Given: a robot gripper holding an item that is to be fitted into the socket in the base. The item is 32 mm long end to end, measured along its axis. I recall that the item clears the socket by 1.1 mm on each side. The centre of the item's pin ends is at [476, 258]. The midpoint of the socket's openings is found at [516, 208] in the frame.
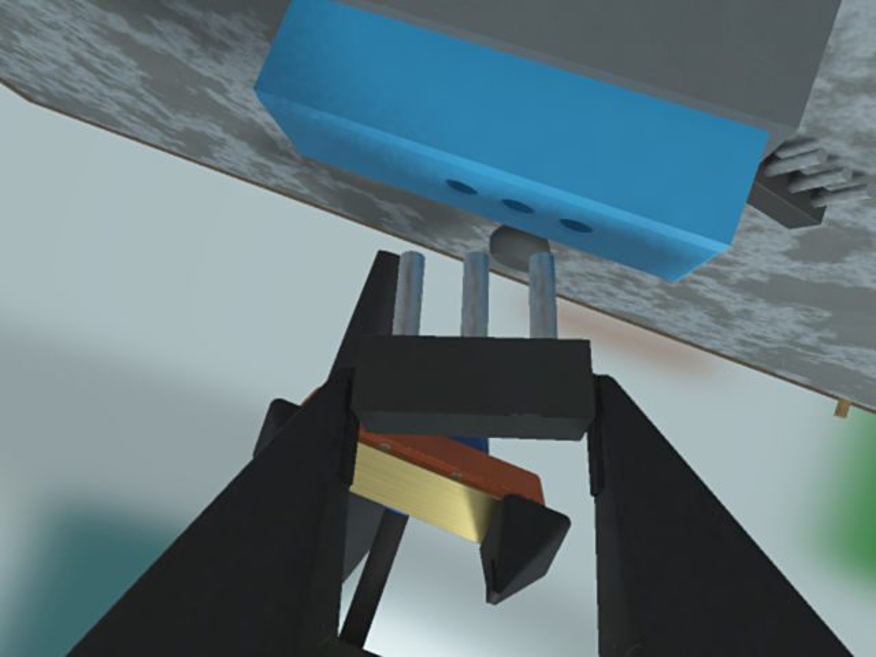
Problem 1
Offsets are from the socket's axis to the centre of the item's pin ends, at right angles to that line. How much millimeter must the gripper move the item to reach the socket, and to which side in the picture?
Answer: 3.8 mm to the right
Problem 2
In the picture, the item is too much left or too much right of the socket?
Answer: Too much left
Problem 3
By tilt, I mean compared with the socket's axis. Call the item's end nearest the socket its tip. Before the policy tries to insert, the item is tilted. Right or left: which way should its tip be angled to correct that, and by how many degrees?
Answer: Right, 16.5 degrees
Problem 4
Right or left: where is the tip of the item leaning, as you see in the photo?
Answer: left
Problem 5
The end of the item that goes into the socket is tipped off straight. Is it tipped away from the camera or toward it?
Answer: away
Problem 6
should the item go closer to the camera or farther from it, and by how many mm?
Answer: farther from the camera, 5.6 mm
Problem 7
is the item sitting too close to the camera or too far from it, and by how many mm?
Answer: too close to the camera, 5.6 mm
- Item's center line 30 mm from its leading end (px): [471, 413]
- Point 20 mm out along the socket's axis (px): [481, 302]
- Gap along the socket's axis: 13.6 mm
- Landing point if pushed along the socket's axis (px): [502, 192]
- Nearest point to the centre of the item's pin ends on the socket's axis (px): [492, 271]
